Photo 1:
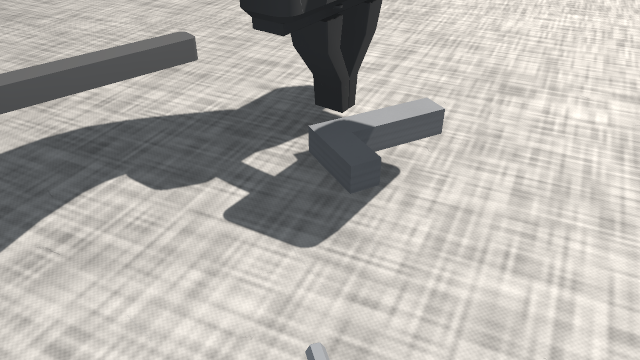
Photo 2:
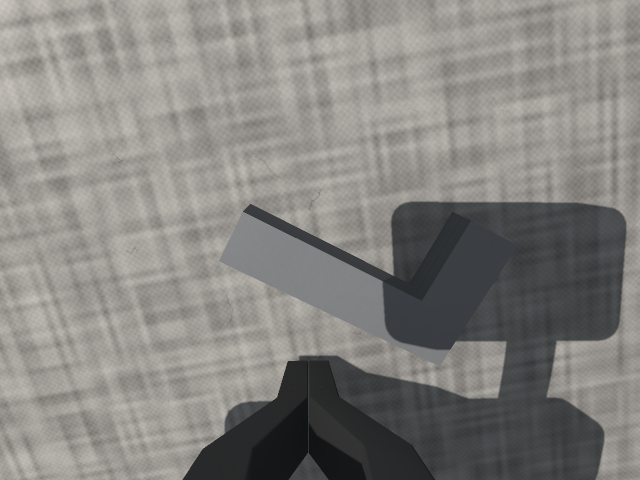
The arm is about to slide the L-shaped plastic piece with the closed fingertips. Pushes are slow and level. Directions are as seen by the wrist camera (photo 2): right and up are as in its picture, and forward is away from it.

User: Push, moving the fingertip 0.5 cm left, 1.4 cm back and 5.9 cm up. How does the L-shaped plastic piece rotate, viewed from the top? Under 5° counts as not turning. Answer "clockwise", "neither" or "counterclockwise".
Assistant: clockwise
